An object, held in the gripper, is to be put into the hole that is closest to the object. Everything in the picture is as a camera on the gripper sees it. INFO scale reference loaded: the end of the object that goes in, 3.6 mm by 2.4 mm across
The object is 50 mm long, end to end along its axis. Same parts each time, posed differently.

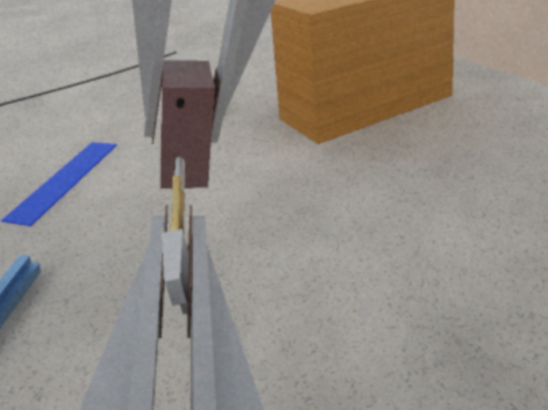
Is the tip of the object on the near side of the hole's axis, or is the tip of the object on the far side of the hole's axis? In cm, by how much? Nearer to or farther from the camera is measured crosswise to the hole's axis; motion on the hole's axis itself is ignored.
far side, 0.57 cm

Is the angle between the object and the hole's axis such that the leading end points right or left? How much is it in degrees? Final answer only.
right, 2.7°

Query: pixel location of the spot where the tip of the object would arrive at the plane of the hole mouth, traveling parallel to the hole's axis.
(177, 118)

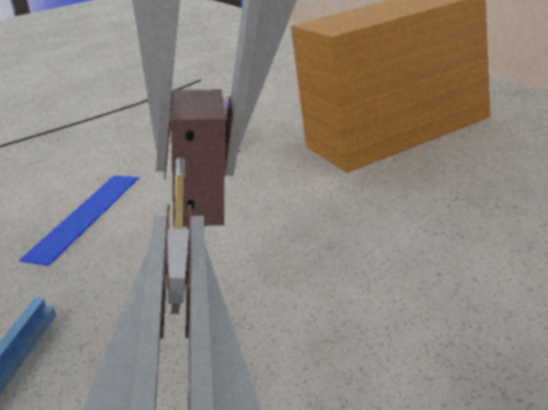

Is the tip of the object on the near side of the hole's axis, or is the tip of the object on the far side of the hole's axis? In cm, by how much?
far side, 0.18 cm

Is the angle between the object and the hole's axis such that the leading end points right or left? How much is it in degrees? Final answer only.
left, 0.2°

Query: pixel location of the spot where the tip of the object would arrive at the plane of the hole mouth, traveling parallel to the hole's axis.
(180, 140)

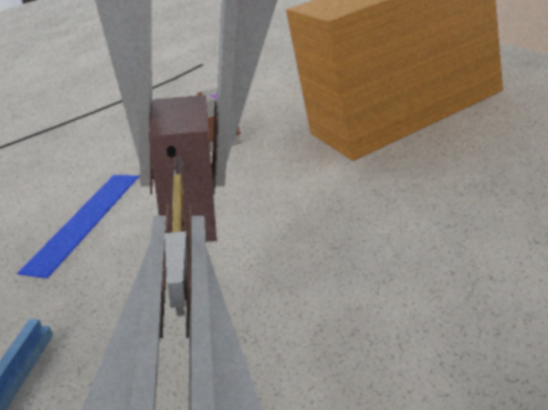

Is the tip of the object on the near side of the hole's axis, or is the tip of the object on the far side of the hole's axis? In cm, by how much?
far side, 0.28 cm

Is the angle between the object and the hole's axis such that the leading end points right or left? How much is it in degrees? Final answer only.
left, 0.3°

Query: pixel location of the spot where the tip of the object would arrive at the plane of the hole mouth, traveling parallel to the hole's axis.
(179, 160)

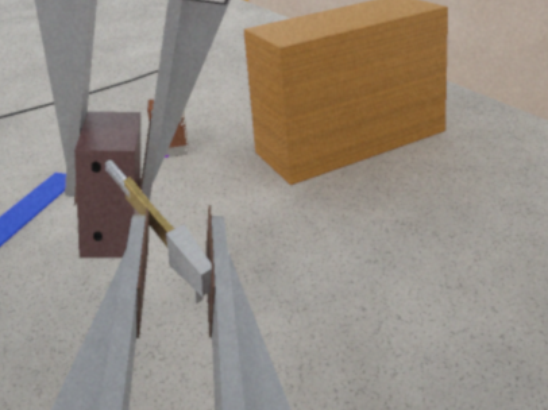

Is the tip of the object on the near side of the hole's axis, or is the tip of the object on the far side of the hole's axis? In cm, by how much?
near side, 0.56 cm

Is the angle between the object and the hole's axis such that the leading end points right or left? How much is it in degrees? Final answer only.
left, 32.5°

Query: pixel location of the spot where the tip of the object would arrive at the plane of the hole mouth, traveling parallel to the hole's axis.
(111, 154)
